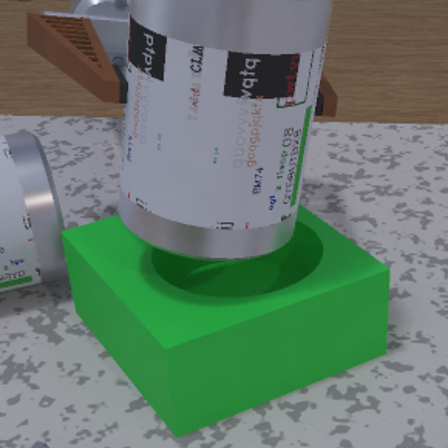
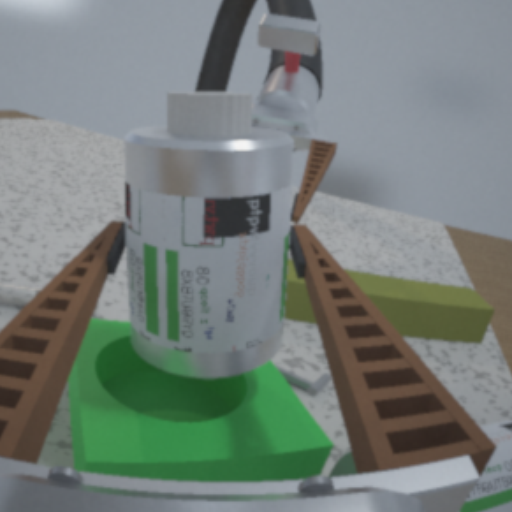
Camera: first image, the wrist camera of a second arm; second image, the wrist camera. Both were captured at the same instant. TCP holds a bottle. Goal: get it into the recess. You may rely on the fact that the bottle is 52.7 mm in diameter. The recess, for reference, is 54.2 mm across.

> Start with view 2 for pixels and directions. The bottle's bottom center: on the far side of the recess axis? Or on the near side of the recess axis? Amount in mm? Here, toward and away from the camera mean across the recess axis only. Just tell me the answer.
5.2 mm to the far side
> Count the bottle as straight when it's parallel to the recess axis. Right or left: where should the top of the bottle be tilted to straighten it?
right
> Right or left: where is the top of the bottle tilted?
left
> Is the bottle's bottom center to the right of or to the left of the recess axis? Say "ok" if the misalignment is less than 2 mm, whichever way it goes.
right
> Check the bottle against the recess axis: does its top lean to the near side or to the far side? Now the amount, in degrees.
1° to the near side
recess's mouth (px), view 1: (237, 250)
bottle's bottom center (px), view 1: (206, 222)
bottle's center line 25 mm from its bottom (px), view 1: (215, 143)
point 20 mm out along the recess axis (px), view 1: (233, 193)
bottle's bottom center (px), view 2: (206, 339)
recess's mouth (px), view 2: (171, 373)
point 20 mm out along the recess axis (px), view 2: (181, 326)
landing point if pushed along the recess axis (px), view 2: (199, 370)
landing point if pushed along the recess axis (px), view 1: (210, 262)
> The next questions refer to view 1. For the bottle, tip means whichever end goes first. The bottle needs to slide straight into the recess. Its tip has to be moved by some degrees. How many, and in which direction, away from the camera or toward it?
2 degrees, away from the camera.
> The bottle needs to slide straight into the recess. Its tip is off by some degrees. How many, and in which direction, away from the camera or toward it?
2 degrees, toward the camera.
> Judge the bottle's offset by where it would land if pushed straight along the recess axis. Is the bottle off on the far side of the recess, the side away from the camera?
No
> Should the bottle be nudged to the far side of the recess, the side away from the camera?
Yes
